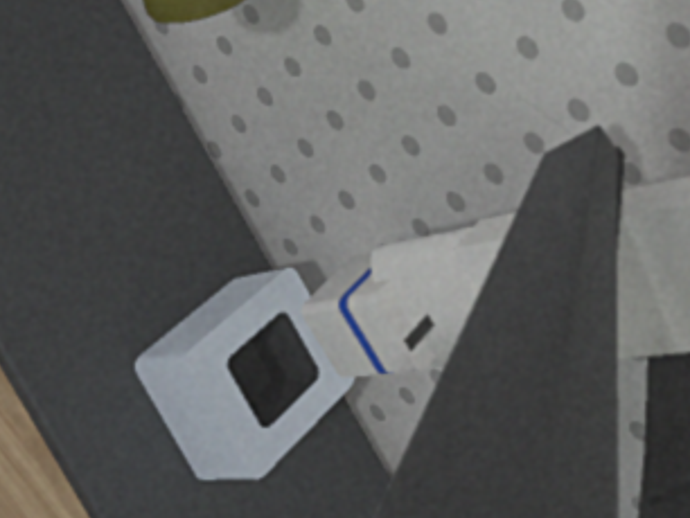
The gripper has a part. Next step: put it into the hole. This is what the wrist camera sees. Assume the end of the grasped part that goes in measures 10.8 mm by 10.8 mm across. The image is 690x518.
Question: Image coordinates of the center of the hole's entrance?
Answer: (274, 368)
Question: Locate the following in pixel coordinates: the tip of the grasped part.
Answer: (347, 315)
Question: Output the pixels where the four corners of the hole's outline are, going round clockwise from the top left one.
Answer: (223, 361), (284, 307), (322, 375), (264, 433)
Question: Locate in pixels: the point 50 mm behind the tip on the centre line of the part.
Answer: (650, 270)
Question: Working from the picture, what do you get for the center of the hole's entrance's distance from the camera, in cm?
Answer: 17.6 cm
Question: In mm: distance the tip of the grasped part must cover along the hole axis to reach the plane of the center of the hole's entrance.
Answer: 20.2 mm
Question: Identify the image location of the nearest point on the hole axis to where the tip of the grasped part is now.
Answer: (365, 358)
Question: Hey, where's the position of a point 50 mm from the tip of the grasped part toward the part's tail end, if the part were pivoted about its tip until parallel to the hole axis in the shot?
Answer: (650, 269)
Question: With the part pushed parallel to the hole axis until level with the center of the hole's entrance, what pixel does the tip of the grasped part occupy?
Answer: (257, 329)
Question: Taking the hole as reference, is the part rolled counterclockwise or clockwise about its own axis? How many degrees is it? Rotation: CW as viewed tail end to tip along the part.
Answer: counterclockwise, 2.2°
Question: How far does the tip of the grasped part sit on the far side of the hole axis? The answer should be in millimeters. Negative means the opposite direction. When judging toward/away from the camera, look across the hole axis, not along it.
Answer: -2.5
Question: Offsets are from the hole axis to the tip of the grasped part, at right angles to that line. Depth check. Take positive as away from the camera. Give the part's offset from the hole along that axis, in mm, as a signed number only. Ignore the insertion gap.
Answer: -2.5
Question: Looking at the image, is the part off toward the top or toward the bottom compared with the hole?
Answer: It's off toward the top of the image.
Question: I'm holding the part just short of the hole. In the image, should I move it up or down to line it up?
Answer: down
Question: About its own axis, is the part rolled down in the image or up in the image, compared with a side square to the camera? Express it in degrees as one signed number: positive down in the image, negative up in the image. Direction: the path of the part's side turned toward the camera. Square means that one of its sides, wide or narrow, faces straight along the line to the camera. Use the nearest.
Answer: +32.8
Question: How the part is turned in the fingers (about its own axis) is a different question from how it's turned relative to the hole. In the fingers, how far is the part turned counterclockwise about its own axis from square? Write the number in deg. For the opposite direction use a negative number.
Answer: -7.6
